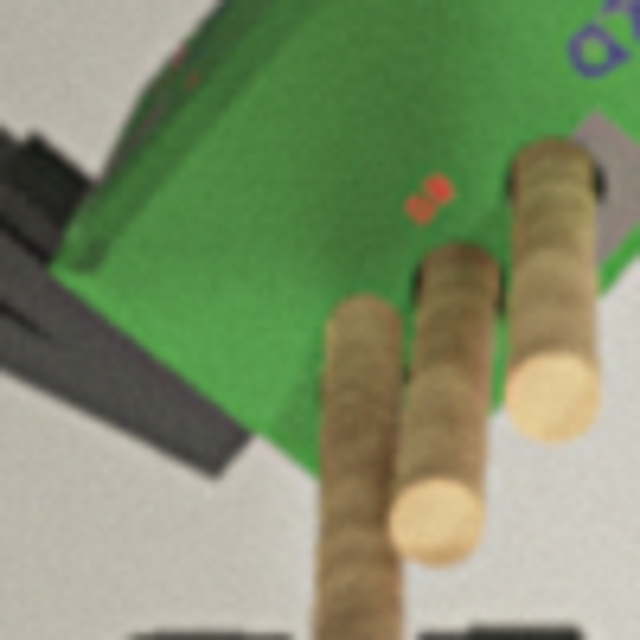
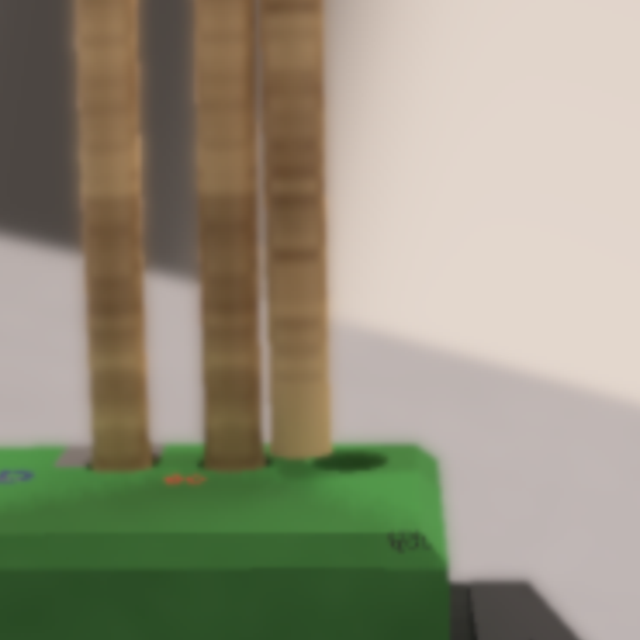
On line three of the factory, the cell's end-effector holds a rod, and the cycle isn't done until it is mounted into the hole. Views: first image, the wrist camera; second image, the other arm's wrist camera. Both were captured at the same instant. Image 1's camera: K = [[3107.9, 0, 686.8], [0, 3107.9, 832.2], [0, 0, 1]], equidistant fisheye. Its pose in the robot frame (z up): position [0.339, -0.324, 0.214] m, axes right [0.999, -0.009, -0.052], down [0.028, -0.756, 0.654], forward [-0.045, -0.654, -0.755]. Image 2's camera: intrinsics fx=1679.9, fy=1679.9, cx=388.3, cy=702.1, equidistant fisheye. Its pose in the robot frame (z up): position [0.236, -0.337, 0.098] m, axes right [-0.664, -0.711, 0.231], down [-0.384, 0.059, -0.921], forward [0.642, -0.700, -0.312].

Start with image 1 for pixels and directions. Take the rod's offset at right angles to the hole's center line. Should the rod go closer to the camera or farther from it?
Farther
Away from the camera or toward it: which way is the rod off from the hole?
toward
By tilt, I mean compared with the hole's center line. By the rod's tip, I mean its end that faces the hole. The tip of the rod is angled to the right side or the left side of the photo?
It is angled to the left side.
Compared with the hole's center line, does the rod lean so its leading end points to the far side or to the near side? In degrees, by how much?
near side, 1°
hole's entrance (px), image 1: (367, 392)
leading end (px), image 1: (365, 332)
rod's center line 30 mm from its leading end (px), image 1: (360, 568)
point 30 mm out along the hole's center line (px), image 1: (329, 622)
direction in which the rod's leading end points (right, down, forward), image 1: [-0.09, -0.49, 0.87]
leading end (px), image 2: (301, 451)
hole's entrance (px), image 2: (347, 460)
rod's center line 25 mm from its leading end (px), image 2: (292, 60)
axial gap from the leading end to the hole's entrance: 1.3 mm
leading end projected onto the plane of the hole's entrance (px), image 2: (301, 470)
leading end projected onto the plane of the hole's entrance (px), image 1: (366, 324)
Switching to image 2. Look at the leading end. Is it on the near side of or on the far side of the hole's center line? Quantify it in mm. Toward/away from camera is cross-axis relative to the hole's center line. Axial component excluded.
near side, 2.3 mm
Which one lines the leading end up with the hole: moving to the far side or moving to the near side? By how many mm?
far side, 2.3 mm
